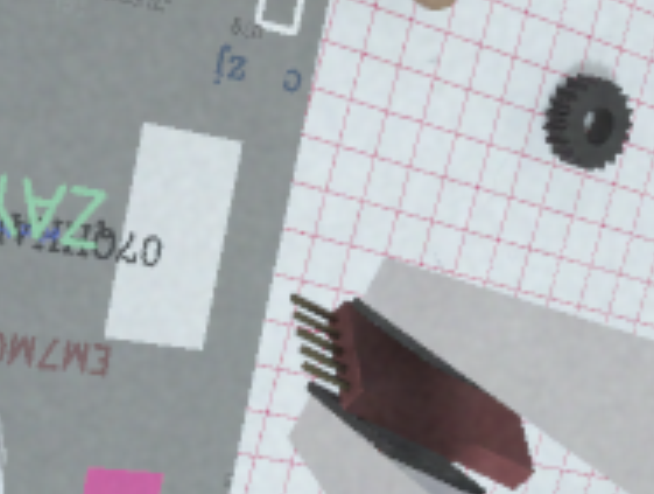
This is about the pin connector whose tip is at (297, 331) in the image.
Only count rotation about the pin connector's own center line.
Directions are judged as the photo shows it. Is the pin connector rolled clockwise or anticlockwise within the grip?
Clockwise

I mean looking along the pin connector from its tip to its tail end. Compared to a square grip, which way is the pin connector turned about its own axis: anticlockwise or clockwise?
Clockwise
